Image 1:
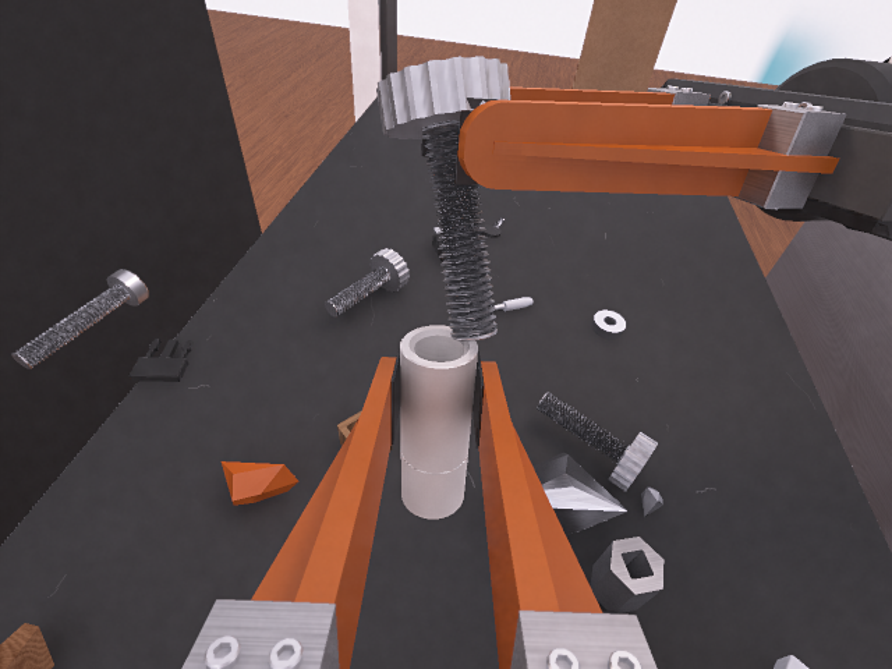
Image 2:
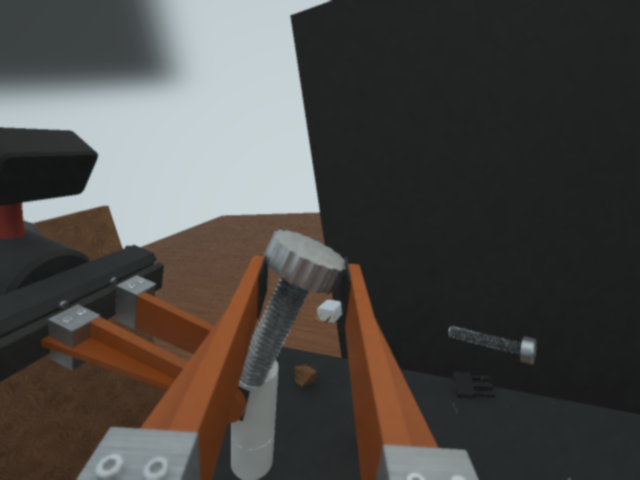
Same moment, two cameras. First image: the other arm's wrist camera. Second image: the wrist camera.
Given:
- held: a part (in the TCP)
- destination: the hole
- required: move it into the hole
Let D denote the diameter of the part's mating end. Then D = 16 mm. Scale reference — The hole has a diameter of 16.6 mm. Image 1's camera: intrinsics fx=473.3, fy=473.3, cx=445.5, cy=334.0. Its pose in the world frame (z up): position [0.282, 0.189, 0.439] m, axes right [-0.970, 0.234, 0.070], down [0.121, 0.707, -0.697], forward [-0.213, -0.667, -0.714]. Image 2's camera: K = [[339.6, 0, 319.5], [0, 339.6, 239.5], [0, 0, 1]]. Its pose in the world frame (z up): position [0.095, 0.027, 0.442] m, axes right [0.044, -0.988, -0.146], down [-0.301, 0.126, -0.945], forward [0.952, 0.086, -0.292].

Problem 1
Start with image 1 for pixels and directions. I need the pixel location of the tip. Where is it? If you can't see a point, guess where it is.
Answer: (474, 334)
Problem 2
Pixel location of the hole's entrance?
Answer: (439, 344)
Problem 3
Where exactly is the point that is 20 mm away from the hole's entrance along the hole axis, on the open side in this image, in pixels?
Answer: (441, 289)
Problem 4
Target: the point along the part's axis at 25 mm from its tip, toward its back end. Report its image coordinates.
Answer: (464, 259)
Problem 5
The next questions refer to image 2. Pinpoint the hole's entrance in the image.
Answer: (255, 366)
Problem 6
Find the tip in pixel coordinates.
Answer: (249, 377)
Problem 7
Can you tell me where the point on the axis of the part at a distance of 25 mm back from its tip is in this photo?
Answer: (268, 338)
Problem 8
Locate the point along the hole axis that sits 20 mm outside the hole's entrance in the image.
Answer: (256, 336)
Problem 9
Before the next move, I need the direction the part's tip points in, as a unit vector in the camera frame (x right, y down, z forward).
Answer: [-0.43, 0.88, 0.23]
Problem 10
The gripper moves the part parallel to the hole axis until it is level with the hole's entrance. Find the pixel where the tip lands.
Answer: (249, 382)
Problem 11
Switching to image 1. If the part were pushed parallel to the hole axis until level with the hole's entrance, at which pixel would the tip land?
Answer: (473, 341)
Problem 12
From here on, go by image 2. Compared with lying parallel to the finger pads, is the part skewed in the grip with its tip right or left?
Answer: left
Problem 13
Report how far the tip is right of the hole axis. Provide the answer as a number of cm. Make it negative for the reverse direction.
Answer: -0.28
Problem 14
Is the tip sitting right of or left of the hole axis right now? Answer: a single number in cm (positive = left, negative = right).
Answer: 0.28
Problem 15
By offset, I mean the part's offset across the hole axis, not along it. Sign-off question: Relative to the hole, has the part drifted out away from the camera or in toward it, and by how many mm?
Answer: In toward the camera, 11.4 mm
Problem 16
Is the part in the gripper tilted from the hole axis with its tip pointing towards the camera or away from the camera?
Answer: towards
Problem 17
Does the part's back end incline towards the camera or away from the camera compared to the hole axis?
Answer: away
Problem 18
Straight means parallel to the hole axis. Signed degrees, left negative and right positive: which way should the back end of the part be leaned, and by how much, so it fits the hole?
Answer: -20°
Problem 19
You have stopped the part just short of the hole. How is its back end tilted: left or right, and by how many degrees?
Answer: Right, 20°
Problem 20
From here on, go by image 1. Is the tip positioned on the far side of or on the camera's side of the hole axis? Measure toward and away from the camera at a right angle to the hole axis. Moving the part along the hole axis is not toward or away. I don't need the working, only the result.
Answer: far side
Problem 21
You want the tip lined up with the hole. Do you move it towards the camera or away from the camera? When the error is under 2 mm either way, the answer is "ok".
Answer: towards
